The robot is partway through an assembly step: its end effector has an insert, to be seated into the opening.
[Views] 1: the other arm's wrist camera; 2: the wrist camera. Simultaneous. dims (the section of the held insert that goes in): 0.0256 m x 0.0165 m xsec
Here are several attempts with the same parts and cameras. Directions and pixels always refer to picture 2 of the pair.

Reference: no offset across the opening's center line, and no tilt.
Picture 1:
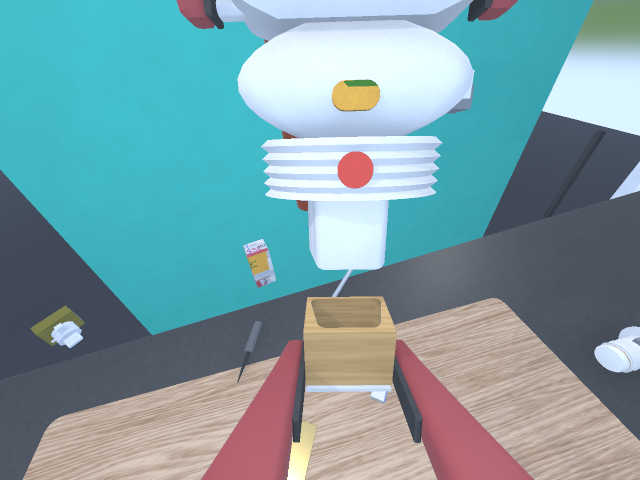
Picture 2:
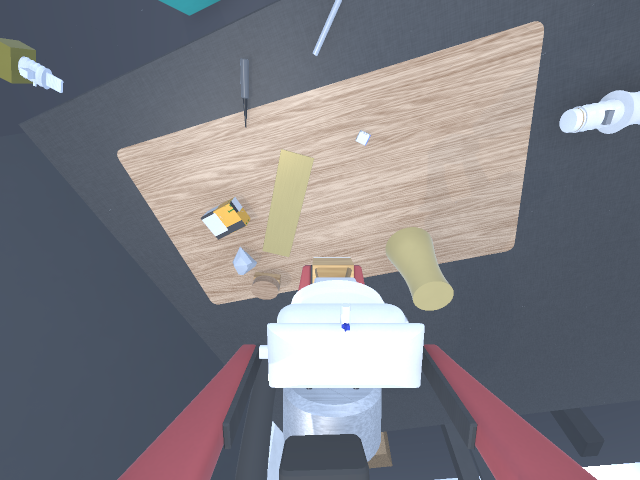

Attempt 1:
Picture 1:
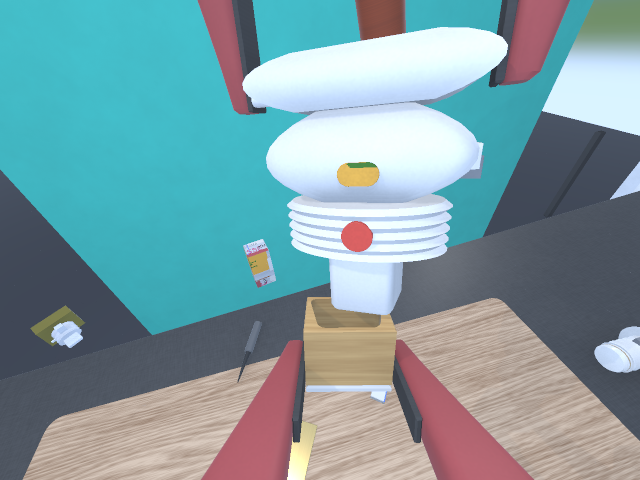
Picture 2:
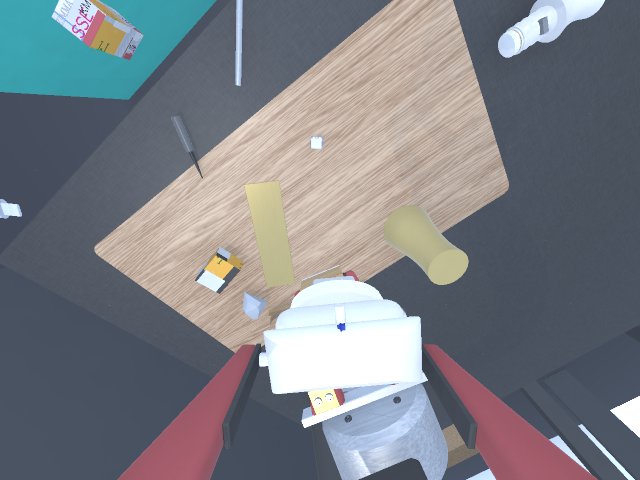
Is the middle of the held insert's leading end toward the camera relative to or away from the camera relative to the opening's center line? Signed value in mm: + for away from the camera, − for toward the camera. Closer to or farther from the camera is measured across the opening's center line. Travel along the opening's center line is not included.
-4.4
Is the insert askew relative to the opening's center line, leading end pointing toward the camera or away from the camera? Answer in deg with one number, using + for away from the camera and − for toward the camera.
-3
